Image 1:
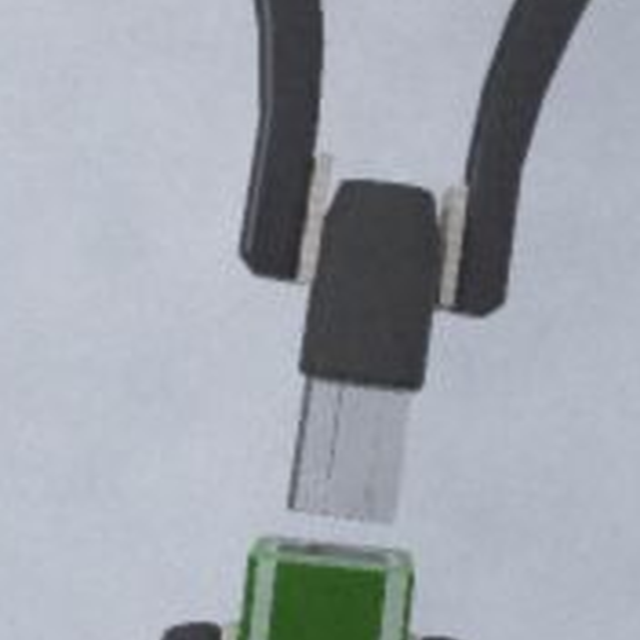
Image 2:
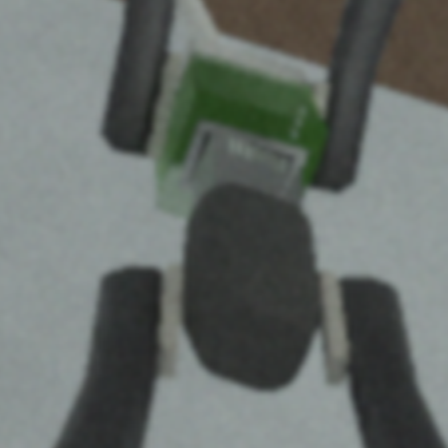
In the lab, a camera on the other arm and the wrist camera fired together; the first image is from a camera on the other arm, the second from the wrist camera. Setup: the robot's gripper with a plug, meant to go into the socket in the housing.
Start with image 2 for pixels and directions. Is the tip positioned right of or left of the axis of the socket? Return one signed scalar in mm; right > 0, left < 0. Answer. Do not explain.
0.5
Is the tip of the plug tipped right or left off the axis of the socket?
right
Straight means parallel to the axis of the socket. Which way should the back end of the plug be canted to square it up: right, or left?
It should be canted right.
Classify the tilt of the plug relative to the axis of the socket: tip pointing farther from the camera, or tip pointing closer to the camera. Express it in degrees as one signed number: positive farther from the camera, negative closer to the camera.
-5
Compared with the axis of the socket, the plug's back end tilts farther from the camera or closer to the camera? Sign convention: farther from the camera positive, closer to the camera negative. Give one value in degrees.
5
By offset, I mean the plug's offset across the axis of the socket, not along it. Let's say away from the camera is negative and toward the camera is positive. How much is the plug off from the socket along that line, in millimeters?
+1.8 mm
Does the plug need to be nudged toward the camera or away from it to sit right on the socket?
Away from it
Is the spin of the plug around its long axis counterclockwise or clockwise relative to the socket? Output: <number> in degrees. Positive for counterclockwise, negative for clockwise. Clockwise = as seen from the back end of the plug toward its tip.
-5
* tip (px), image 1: (341, 517)
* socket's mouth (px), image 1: (333, 553)
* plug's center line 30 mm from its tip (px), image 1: (378, 253)
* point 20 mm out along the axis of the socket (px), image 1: (352, 375)
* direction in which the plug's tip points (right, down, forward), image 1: [-0.14, 0.98, -0.15]
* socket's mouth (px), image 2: (242, 169)
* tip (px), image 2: (246, 168)
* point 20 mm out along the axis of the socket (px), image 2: (257, 237)
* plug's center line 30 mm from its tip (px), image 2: (251, 307)
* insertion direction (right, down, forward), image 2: [-0.11, -0.25, 0.96]
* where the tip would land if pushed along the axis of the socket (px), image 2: (243, 155)
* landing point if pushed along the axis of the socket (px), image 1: (337, 556)
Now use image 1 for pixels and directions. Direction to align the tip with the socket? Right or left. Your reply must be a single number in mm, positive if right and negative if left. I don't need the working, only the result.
-0.4
